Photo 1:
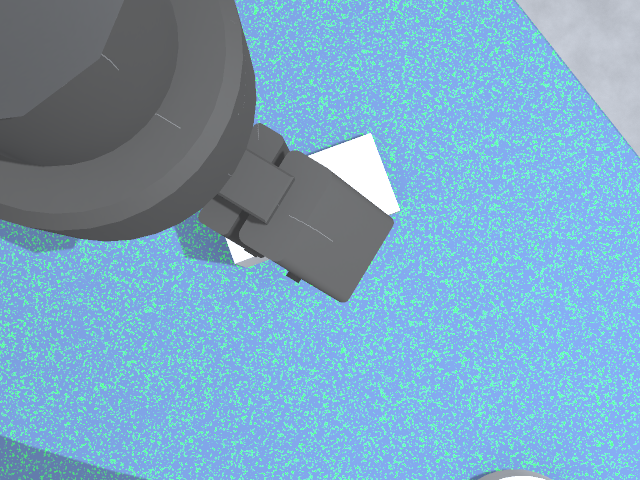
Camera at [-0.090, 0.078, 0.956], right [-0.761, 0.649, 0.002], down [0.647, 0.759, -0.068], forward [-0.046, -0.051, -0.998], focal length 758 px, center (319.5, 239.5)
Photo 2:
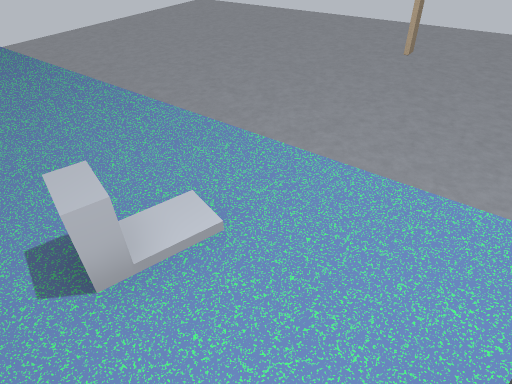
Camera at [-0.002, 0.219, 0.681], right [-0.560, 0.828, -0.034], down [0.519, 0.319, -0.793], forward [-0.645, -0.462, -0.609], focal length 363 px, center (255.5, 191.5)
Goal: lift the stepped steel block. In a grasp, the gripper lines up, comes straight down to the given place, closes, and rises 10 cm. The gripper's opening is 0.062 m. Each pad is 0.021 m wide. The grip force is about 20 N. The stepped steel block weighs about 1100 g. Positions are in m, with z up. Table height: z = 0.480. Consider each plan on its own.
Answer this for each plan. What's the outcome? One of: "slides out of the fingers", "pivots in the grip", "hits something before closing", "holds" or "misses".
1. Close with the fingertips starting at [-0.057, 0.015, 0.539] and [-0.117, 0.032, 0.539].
holds
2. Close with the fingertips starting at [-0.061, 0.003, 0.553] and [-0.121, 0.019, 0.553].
misses
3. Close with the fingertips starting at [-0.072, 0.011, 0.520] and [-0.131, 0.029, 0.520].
holds
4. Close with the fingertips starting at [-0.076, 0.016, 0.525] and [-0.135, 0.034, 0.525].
hits something before closing
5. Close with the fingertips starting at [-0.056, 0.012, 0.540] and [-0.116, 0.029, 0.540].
holds
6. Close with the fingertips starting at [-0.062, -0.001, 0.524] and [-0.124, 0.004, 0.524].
pivots in the grip
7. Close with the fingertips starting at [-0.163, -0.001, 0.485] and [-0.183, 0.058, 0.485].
slides out of the fingers
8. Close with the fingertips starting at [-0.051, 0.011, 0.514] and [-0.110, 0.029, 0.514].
holds
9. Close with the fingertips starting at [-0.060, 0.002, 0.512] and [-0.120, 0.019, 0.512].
holds
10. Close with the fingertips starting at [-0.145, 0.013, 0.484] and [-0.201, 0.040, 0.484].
hits something before closing
